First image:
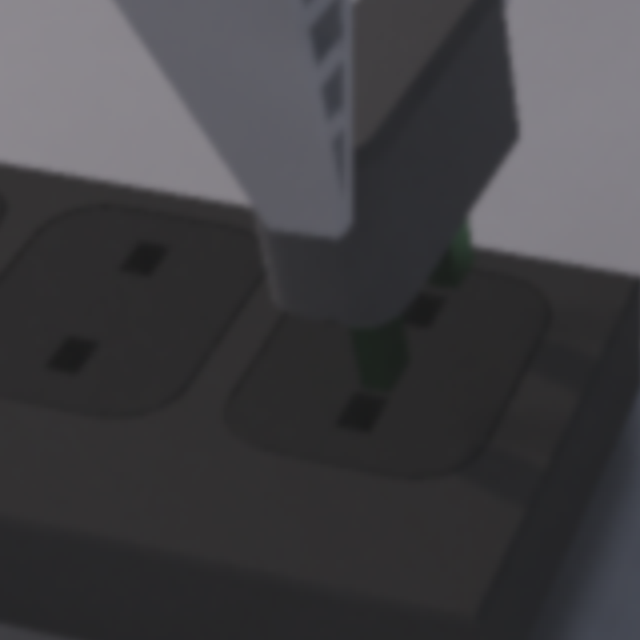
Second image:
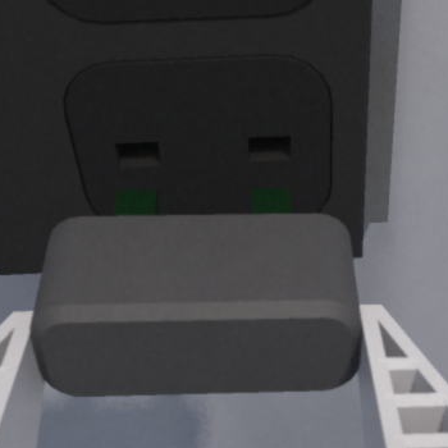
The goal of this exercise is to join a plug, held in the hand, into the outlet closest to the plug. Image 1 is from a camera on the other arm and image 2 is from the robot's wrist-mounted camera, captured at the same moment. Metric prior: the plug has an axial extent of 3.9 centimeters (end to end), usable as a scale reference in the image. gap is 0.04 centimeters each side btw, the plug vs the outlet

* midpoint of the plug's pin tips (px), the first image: (420, 325)
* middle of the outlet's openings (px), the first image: (392, 359)
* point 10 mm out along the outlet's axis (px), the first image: (387, 297)
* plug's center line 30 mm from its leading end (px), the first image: (386, 119)
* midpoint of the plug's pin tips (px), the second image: (205, 197)
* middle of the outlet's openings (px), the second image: (204, 151)
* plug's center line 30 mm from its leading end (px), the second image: (201, 315)
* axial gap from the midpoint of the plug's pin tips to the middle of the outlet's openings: 6.6 mm
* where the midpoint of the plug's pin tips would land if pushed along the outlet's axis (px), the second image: (205, 173)
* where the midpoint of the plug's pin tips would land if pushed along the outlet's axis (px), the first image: (423, 366)
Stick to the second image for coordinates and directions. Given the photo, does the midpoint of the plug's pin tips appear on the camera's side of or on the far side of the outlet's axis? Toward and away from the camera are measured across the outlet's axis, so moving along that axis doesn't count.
far side
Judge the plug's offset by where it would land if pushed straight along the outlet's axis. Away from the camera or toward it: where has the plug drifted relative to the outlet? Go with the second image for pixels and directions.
Away from it
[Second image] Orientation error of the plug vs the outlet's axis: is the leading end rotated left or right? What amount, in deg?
right, 1 deg
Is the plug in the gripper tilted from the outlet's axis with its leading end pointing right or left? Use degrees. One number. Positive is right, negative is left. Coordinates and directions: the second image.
1
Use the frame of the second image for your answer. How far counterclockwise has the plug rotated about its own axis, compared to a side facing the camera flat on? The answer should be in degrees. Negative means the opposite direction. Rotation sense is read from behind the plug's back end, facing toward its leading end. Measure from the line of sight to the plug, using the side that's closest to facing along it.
5
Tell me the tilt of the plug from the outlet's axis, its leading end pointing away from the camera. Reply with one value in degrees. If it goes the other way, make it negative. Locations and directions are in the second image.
5
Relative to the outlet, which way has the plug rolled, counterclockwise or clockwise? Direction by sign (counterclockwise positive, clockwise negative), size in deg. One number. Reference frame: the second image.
-2
